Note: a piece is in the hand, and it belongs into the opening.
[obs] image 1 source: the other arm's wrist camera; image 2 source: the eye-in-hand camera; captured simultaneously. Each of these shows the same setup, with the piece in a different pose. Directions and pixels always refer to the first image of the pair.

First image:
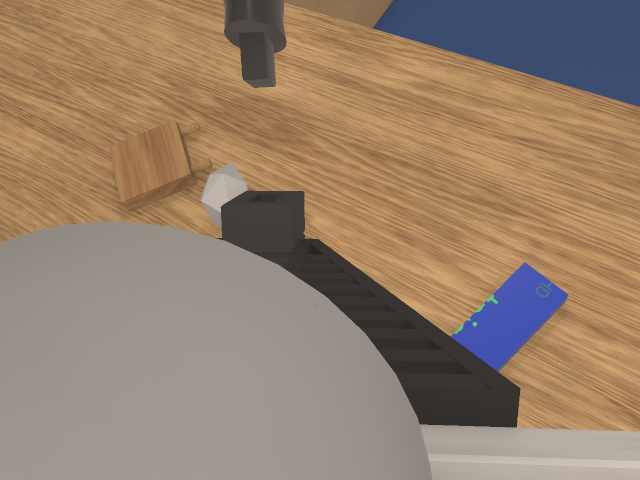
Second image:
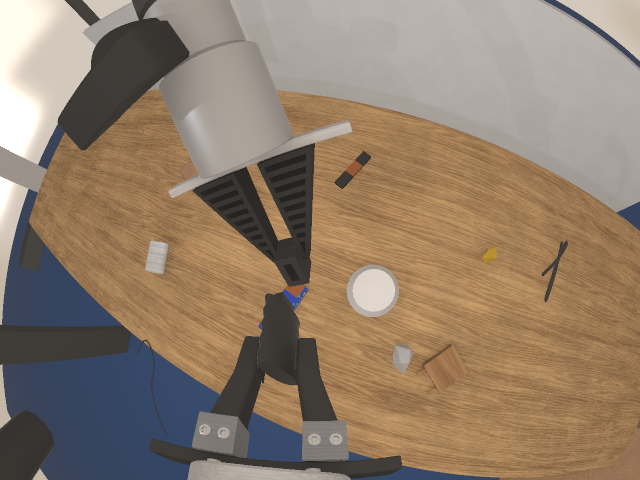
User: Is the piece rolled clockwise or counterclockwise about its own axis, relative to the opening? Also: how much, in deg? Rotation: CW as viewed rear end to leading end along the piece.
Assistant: counterclockwise, 2°

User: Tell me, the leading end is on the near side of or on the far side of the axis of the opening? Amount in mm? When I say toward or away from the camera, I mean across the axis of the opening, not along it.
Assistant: near side, 3 mm
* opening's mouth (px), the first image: [266, 197]
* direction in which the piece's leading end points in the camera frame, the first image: [0.06, 0.99, 0.15]

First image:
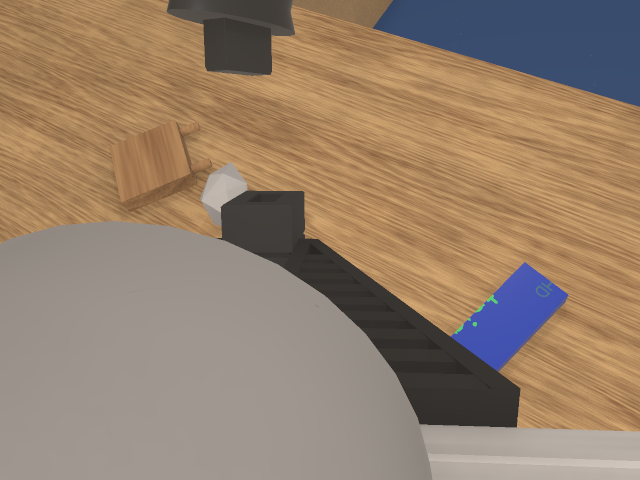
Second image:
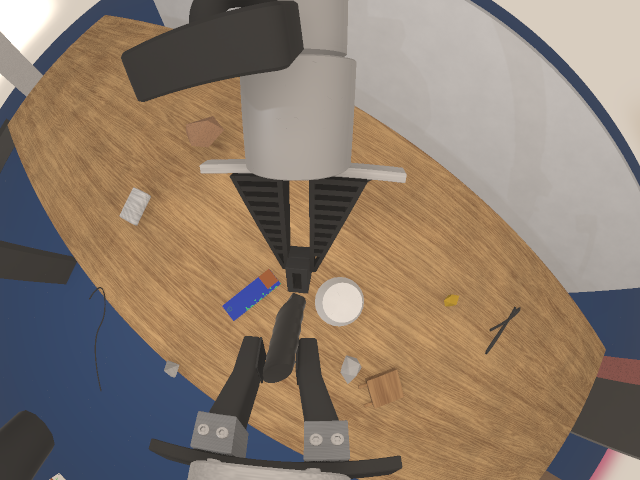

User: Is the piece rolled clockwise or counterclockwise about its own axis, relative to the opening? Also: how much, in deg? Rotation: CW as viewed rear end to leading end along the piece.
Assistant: clockwise, 25°

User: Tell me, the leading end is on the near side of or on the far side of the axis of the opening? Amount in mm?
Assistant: near side, 13 mm
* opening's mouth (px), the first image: [266, 197]
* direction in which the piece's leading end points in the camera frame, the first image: [0.01, 0.98, 0.20]

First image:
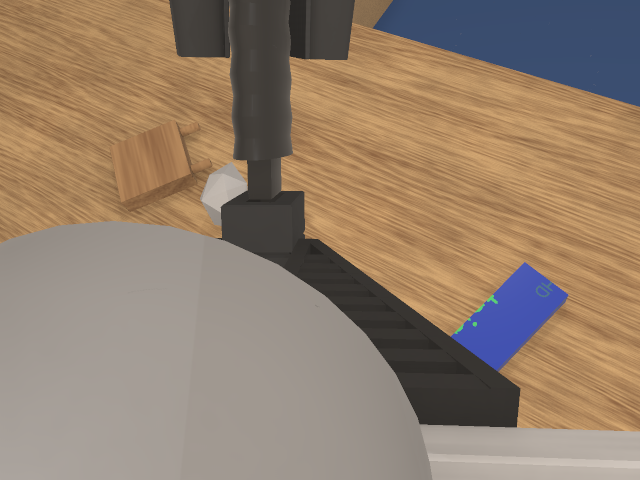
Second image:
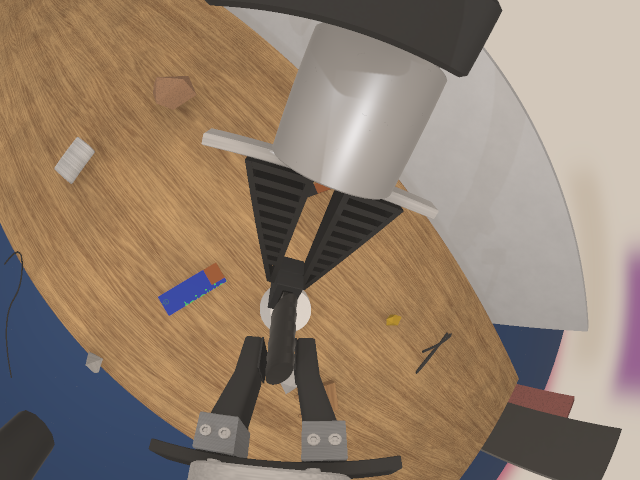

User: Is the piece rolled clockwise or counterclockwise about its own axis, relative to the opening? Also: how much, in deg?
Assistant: 0°

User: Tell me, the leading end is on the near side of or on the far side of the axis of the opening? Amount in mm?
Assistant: 0 mm
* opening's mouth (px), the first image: [266, 197]
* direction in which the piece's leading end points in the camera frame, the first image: [0.01, 0.98, 0.20]

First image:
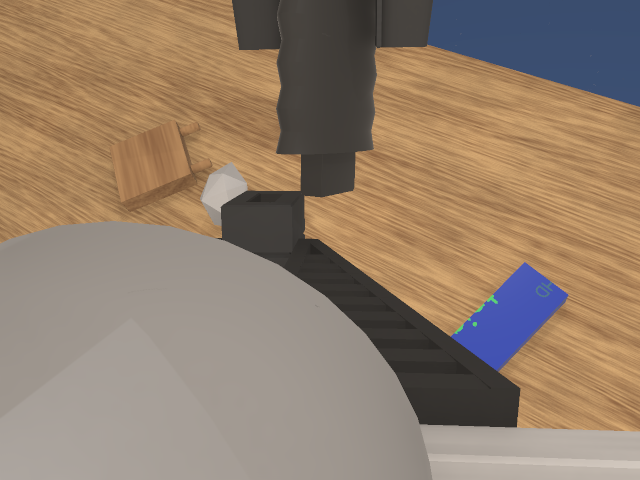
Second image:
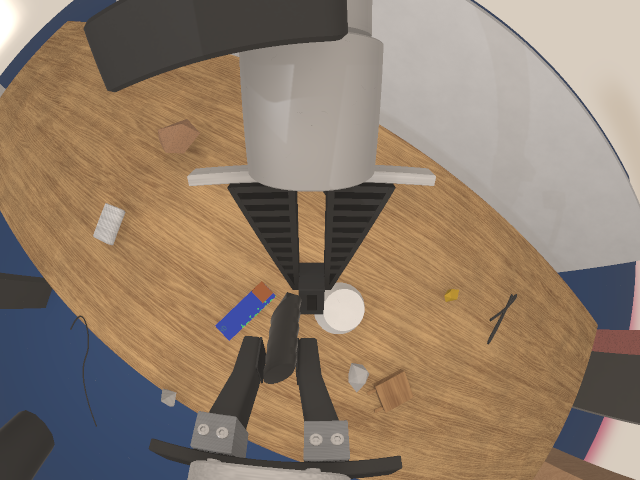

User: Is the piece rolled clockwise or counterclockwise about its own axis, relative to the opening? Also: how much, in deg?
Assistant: clockwise, 25°

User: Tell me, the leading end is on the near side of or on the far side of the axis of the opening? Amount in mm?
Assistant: near side, 7 mm
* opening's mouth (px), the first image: [266, 197]
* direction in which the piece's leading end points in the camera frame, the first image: [-0.02, 0.98, 0.21]
